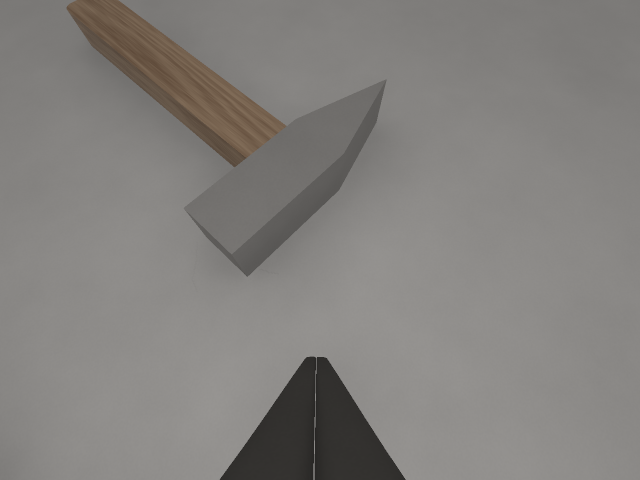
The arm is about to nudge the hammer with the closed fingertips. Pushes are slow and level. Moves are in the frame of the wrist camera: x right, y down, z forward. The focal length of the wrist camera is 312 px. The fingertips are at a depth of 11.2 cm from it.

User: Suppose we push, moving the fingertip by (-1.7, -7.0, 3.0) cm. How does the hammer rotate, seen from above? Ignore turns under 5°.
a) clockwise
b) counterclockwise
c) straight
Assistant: a

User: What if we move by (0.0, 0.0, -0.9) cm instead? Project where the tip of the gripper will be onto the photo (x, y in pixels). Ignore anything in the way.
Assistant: (315, 372)

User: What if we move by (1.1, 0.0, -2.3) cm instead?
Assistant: (355, 393)
